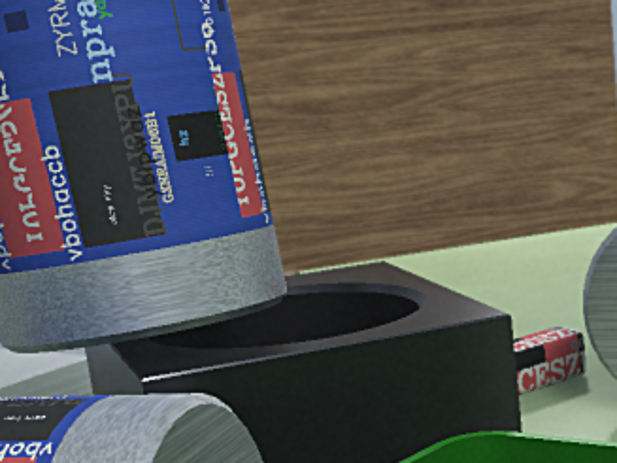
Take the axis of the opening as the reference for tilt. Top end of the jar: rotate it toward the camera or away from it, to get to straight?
Toward
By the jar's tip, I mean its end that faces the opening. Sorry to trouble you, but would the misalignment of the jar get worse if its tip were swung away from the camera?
No
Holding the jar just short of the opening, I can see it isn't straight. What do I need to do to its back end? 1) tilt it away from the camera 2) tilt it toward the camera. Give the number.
2
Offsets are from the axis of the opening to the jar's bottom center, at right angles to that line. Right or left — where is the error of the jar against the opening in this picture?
Left
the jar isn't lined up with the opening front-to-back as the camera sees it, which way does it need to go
back, away from the camera
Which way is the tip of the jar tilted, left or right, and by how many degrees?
Right, 3 degrees
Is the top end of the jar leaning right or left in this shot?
Left.
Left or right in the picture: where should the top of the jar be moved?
Right
